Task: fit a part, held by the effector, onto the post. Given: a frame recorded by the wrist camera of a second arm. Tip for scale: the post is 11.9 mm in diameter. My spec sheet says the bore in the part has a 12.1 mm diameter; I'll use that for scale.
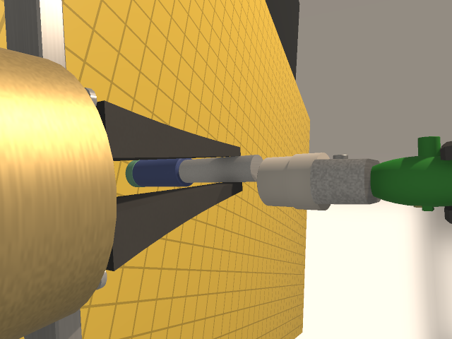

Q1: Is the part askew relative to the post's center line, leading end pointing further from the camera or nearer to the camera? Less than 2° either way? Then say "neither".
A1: neither

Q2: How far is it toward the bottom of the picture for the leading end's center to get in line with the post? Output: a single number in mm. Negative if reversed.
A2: -5.8

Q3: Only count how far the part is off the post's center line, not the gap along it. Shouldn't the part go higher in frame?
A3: Yes

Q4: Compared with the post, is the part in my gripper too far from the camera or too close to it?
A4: It's too close to the camera.

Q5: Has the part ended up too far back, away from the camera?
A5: No
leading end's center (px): (269, 181)
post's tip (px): (257, 168)
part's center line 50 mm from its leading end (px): (405, 181)
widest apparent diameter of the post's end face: 27 px
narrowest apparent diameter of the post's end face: 14 px
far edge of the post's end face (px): (264, 168)
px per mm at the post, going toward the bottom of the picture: 2.3
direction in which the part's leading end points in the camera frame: [-0.80, 0.04, 0.60]

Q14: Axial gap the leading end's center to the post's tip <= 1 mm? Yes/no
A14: no
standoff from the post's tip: 7.3 mm
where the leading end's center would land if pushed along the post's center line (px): (254, 181)
